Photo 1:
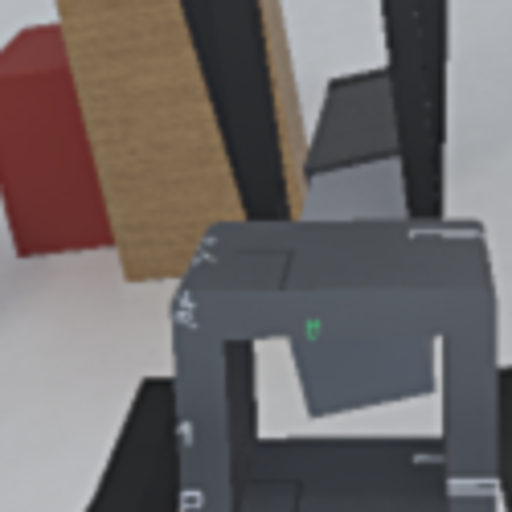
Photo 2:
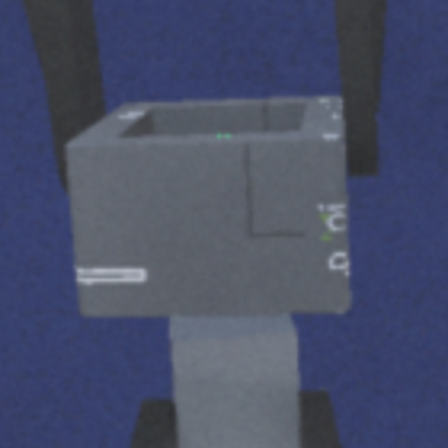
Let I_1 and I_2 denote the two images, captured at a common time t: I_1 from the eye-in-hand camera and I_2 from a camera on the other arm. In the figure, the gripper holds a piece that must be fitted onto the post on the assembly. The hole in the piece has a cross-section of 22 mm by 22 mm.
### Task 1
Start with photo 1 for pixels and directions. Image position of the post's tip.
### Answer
(357, 347)
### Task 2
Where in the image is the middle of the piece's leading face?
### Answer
(348, 350)
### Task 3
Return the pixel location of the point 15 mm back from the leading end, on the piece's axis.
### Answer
(341, 413)
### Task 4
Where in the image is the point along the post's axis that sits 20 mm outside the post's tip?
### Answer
(348, 428)
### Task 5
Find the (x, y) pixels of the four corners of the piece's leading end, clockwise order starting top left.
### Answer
(205, 221), (484, 217), (486, 474), (218, 476)
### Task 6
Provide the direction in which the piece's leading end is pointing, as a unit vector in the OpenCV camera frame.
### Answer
[0.01, -0.18, 0.98]
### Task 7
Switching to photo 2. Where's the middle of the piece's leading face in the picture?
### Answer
(227, 270)
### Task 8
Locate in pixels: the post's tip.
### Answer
(228, 314)
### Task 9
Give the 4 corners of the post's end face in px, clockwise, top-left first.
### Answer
(167, 299), (277, 288), (296, 331), (172, 343)
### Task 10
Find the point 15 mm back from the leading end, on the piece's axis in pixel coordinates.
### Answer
(221, 160)
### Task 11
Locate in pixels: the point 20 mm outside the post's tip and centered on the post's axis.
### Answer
(220, 173)
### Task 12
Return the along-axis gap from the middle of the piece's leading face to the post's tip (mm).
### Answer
7.4 mm
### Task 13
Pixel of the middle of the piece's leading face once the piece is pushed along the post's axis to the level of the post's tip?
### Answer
(230, 322)
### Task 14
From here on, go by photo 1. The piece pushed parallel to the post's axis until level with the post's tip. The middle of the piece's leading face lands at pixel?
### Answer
(351, 323)
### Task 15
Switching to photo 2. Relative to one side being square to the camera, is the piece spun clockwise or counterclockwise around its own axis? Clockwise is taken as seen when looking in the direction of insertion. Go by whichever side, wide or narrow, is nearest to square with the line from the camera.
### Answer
Clockwise
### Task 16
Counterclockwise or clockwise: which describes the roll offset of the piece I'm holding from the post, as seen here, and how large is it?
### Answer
Clockwise, 12°.
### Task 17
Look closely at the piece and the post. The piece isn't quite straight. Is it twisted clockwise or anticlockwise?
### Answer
clockwise
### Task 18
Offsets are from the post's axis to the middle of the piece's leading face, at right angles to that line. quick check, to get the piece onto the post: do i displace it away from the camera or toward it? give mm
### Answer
away from the camera, 3.2 mm
